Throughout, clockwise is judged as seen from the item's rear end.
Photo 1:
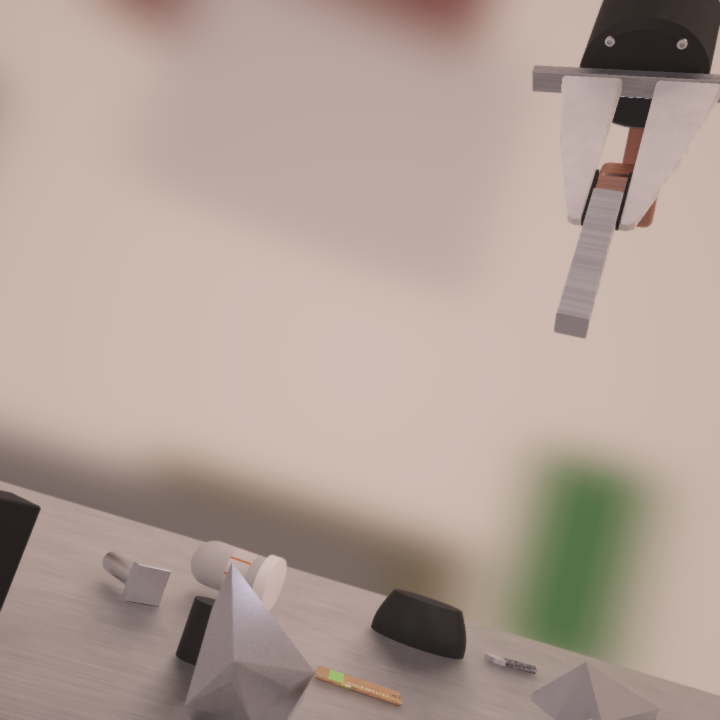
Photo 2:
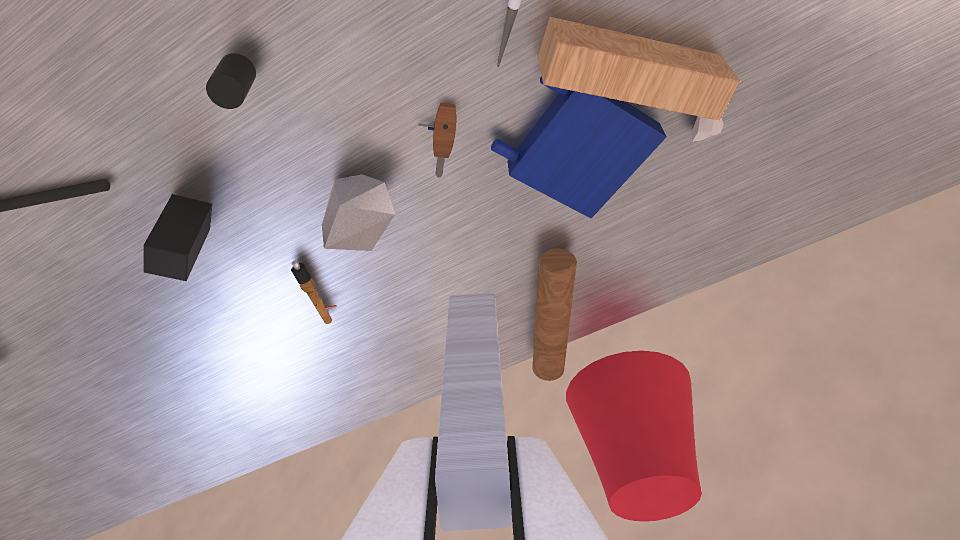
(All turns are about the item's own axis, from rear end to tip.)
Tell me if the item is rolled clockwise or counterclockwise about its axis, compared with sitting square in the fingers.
Counterclockwise
